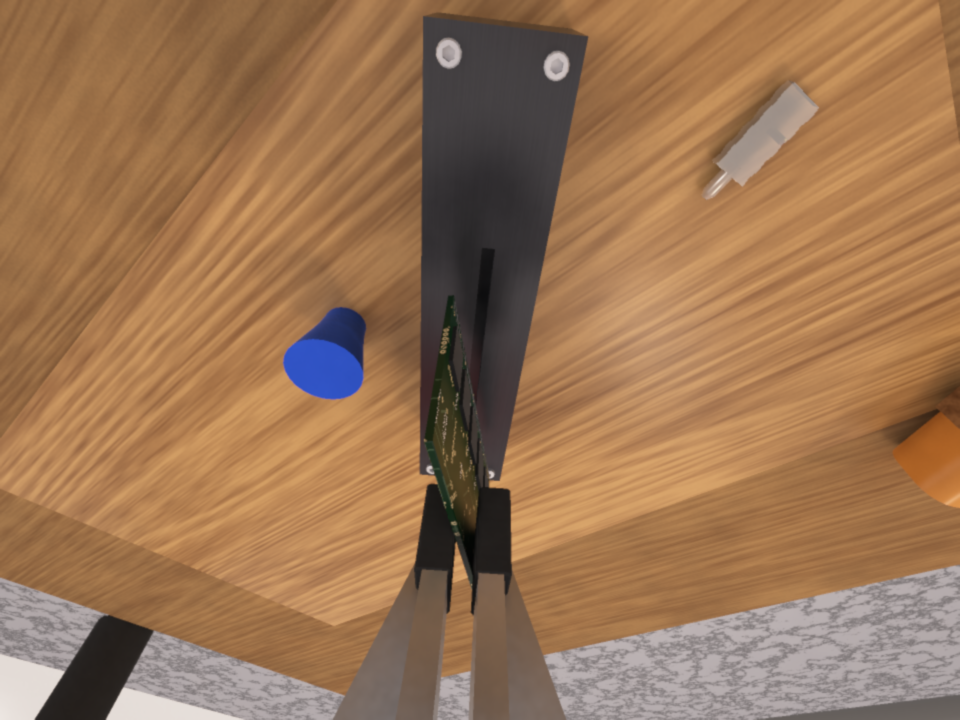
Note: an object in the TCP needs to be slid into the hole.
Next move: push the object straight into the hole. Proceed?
Not yet. Twist the object 13° clockwise, as seen from its back end. Move the object 7.0 mm to the near side. Then guide it straight in.
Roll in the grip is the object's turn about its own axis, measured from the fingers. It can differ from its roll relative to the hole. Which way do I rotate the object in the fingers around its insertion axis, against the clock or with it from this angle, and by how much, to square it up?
With the clock, 11°
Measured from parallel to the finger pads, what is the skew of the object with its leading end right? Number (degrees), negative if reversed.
-1
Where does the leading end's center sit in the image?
x=472, y=400
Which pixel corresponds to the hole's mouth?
x=475, y=361
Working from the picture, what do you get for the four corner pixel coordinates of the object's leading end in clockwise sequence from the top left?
x=449, y=300, x=455, y=300, x=488, y=472, x=484, y=472
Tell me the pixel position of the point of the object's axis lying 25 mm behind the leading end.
x=468, y=464
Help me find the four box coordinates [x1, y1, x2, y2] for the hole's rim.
[462, 247, 495, 441]
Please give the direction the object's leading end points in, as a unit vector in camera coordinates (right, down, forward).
[0.02, -0.64, 0.77]
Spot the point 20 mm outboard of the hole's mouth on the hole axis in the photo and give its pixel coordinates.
x=473, y=405
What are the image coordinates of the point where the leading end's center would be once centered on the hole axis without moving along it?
x=474, y=384
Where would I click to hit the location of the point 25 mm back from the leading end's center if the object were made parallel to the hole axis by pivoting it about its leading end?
x=467, y=464
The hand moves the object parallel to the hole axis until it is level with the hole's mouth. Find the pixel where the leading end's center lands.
x=473, y=377
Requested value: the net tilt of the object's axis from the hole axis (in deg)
0
